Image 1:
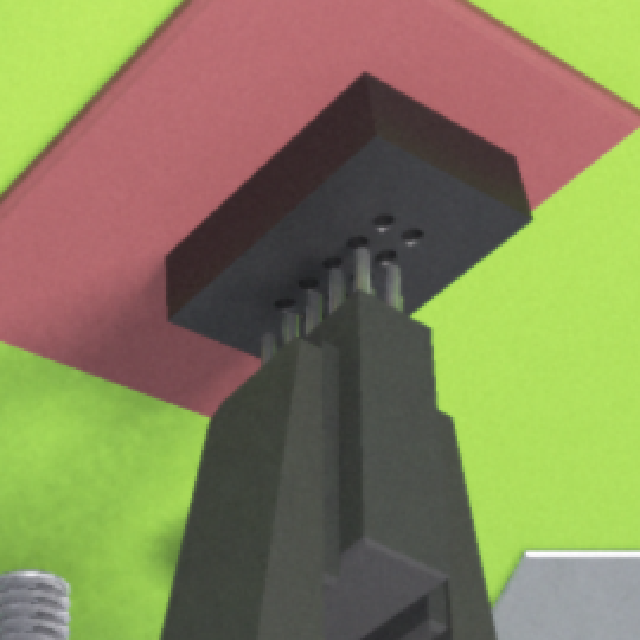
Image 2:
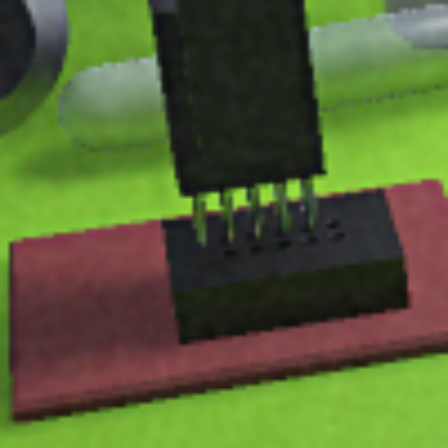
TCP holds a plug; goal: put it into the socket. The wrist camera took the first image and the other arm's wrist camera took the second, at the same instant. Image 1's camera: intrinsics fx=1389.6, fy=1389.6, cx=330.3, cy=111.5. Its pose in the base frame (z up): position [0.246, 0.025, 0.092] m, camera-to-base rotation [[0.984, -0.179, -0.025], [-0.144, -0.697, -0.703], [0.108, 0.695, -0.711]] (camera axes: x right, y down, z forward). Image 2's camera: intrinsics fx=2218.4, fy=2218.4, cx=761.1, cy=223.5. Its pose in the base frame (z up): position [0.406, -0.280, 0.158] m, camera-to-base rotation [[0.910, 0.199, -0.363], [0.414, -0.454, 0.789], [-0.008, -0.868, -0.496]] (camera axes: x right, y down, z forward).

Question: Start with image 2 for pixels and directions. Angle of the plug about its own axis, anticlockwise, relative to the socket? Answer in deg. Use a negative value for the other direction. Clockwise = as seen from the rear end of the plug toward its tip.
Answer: 3
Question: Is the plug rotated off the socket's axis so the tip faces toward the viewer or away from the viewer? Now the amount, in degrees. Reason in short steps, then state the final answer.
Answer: Tip at (257, 228)
10 mm back along its center line: (247, 156)
If it were straight, that would be at (248, 160)
The difference has a component of 5.1 px away from the viewer
At about 3.53 px/mm, that's 5.1 / 3.53 = 1.4 mm
Its rear end leans asin(1.4 / 10) = 8° that way, so its tip points toward the viewer
So: 8 deg toward
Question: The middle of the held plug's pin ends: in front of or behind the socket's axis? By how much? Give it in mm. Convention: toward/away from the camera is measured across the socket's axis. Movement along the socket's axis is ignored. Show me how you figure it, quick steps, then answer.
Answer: Image 2: tip at (257, 228), socket at (281, 238)
Image 1: tip at (329, 304), socket at (347, 271)
Let g be the gap along the axis, d the offset away from image 2's camera, and s the offset to the right in image 2
s ≈ -2.8 mm
In image 2 it looks 1.7 mm out along the axis: 0.87 g + 0.49 d = 1.7
In image 1 it looks 2.7 mm out along the axis: 0.78 g - 0.47 d - 0.41 s = 2.7
Solving: g = 2.0 mm, d = 0.0 mm
So: 0.0 mm
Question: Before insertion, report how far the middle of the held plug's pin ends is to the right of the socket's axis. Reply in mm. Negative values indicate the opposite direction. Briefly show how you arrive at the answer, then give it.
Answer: Tip at (257, 228), socket at (281, 238)
Gap along the axis ≈ 2.0 mm
Pushed straight in, it lands at (259, 241)
Its miss has a component of 22.0 px to the left
Scale that way ≈ 7.77 px/mm
Offset = 22.0 / 7.77 = 2.8 mm
So: -2.8
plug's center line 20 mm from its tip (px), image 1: (329, 486)
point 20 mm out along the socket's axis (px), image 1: (375, 461)
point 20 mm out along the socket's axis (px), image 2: (263, 102)
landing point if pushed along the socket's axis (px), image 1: (327, 287)
